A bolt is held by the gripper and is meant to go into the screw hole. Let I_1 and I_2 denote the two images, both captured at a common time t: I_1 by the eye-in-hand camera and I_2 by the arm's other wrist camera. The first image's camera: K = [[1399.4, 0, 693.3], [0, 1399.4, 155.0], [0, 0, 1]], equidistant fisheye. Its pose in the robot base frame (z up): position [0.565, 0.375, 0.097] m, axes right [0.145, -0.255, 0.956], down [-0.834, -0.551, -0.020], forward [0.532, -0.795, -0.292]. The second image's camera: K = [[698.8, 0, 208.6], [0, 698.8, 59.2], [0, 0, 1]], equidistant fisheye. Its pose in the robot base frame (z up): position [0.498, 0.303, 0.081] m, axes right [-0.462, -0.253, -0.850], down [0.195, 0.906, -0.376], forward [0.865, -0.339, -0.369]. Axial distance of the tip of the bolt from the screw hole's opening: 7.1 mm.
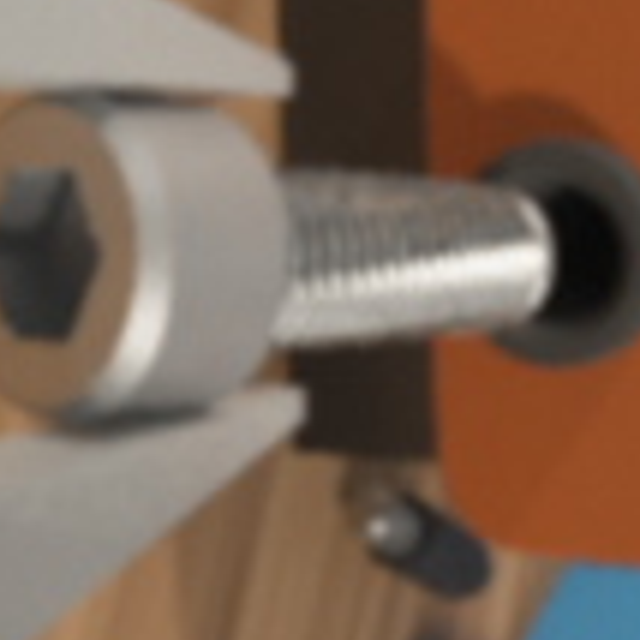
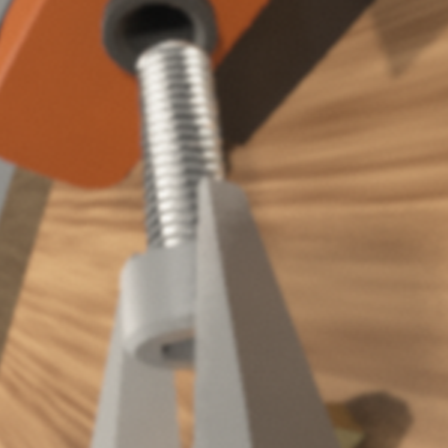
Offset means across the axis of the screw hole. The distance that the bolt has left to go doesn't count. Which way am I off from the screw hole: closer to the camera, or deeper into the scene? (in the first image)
Deeper into the scene.
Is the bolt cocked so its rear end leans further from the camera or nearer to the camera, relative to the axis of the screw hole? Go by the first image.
further
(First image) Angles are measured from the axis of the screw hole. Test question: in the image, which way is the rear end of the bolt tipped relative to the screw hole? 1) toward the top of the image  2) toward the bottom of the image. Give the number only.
1
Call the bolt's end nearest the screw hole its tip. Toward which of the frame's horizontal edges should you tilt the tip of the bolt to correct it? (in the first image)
Toward the top edge
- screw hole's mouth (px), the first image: (548, 255)
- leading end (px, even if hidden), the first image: (490, 258)
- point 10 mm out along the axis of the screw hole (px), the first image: (511, 262)
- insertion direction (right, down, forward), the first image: [0.29, -0.01, 0.96]
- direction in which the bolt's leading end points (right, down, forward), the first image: [0.39, 0.06, 0.92]
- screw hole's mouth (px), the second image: (159, 37)
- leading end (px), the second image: (174, 65)
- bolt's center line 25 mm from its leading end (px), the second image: (182, 160)
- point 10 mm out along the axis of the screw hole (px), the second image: (159, 66)
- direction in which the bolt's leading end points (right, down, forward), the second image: [-0.10, -0.73, 0.68]
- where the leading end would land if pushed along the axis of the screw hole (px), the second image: (174, 44)
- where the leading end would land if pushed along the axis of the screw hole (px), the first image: (516, 253)
